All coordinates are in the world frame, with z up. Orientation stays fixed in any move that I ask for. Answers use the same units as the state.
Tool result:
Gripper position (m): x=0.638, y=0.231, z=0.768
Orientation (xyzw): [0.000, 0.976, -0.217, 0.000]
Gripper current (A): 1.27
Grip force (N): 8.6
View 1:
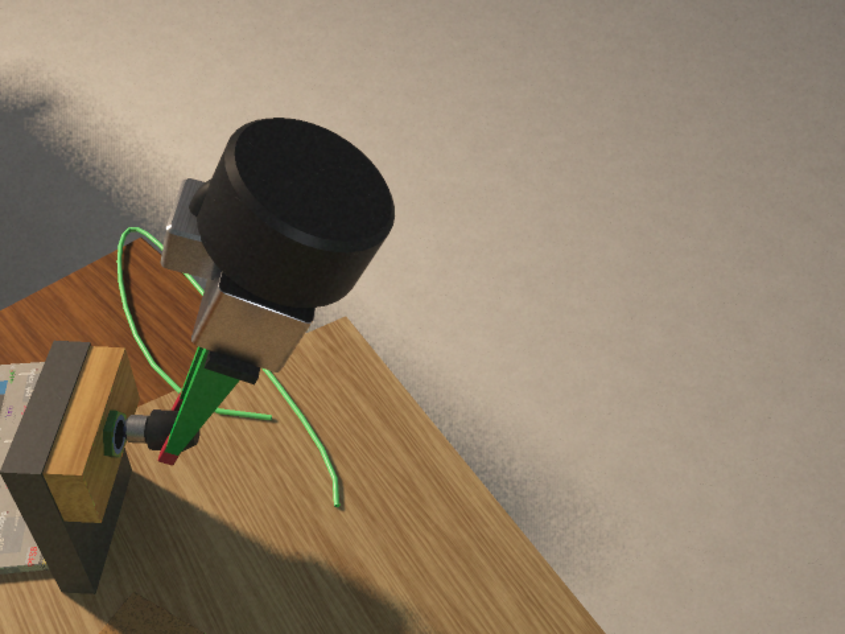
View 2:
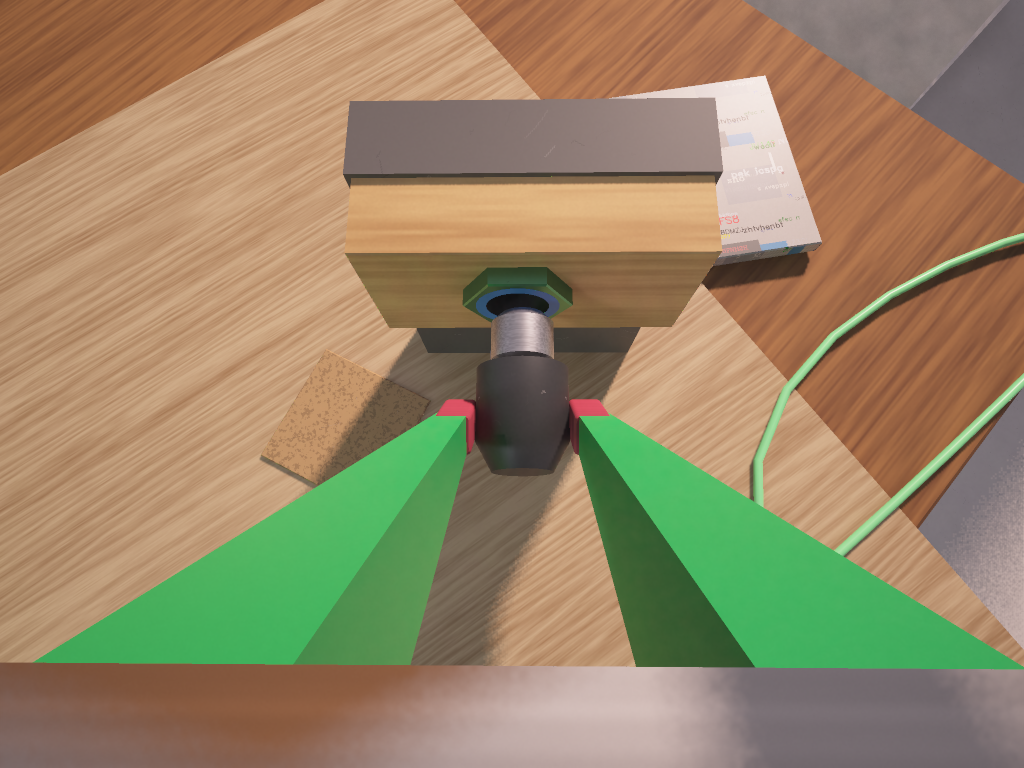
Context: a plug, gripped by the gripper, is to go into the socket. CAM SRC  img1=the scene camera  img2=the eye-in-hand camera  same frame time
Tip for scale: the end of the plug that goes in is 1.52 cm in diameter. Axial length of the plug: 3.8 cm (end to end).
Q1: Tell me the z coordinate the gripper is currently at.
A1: 0.768
